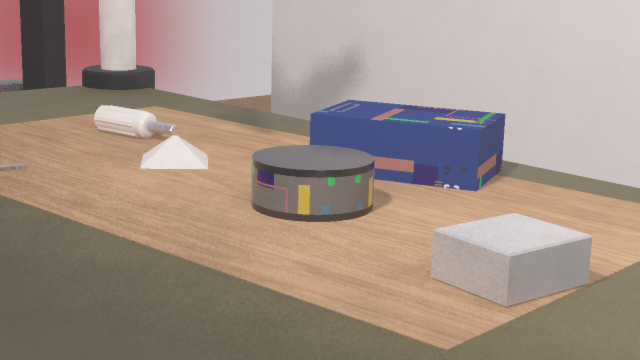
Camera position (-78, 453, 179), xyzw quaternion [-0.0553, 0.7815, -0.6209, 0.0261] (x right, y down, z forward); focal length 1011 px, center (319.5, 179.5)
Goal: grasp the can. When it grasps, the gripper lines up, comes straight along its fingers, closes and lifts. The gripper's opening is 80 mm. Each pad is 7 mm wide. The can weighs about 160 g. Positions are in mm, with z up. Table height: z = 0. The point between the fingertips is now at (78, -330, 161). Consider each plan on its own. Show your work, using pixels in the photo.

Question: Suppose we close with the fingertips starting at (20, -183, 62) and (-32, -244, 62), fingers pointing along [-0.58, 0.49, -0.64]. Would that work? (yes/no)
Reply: Open fingertips: (281, 128) and (368, 116)
Their height above the table: 62 mm
Way in: clear.
Between the pads: nothing. They close 32 mm to the side of it.
Answer: no

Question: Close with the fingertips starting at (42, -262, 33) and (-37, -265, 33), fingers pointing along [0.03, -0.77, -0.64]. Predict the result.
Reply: Open fingertips: (266, 147) and (376, 151)
Their height above the table: 33 mm
Way in: clear.
The fingers overlap it by 7 mm from their tips.
They meet a corner or a slope.
That's too steep for friction to hold.
Answer: It slips out of the fingers as they lift.
